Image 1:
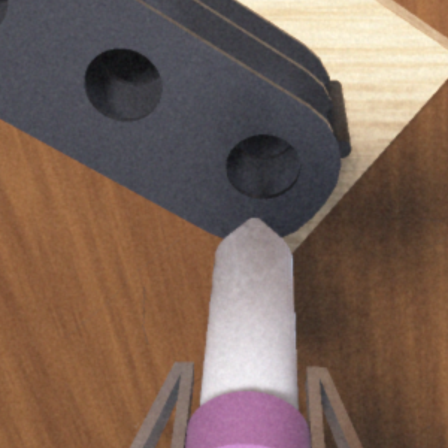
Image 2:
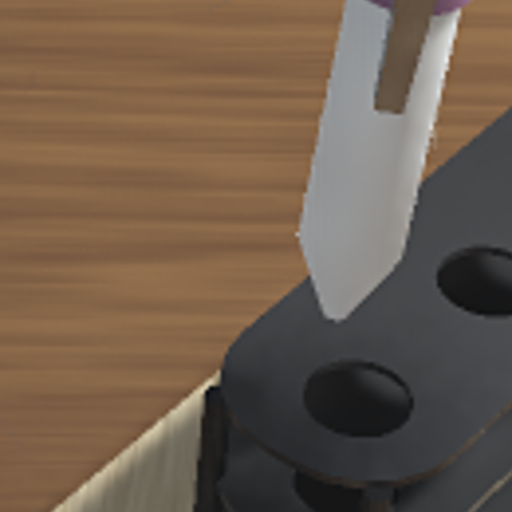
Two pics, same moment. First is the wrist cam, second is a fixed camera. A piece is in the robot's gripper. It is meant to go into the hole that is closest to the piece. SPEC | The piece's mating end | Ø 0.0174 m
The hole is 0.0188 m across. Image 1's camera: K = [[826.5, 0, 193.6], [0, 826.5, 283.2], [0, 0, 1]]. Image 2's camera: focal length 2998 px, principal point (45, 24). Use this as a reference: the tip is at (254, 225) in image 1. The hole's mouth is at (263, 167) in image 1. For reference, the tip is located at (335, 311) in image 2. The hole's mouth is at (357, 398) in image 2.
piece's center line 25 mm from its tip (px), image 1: (252, 285)
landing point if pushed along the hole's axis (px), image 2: (325, 387)
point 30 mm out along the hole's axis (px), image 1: (262, 237)
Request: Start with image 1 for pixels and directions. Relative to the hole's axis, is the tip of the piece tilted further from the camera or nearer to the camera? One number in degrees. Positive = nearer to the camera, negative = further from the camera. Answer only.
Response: -4
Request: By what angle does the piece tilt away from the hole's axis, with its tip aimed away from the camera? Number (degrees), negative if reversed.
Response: 4
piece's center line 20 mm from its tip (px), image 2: (355, 221)
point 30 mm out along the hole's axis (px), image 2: (375, 265)
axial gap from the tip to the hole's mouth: 17 mm
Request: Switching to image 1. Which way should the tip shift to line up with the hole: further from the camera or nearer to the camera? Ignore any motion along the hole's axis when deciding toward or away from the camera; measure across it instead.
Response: nearer
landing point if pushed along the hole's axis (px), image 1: (255, 186)
